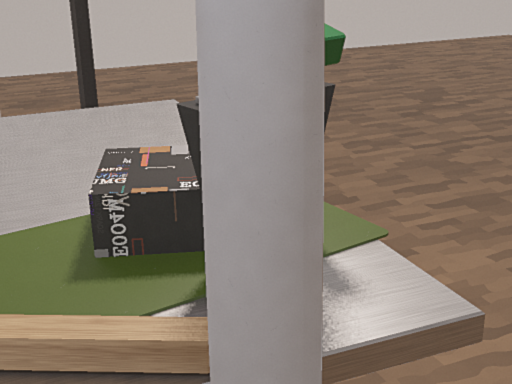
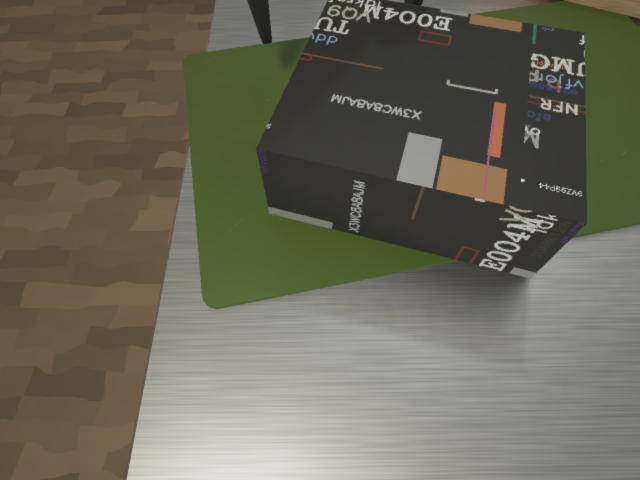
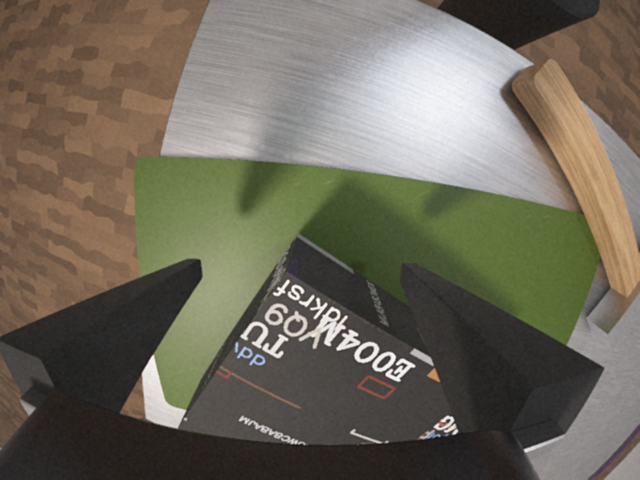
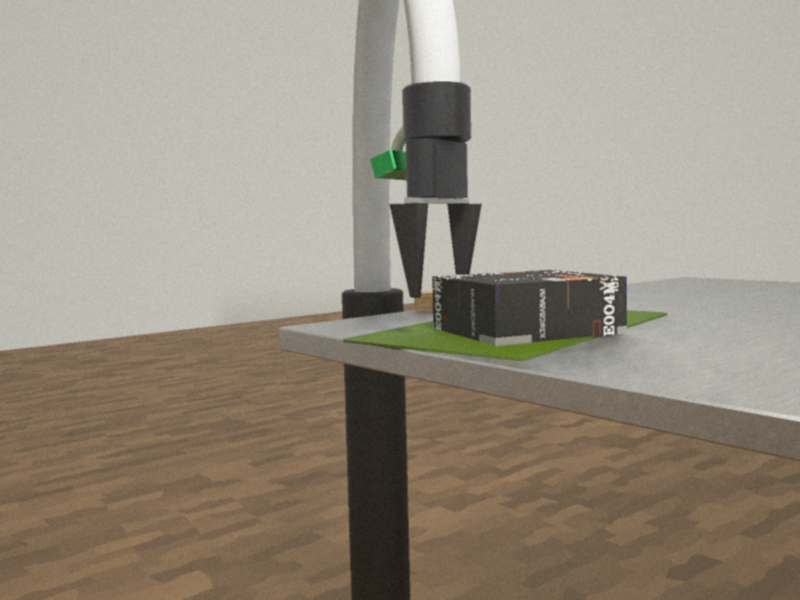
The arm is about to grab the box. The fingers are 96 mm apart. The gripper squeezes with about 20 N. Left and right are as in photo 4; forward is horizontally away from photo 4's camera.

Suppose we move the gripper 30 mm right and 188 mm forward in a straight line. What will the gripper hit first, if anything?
Nothing
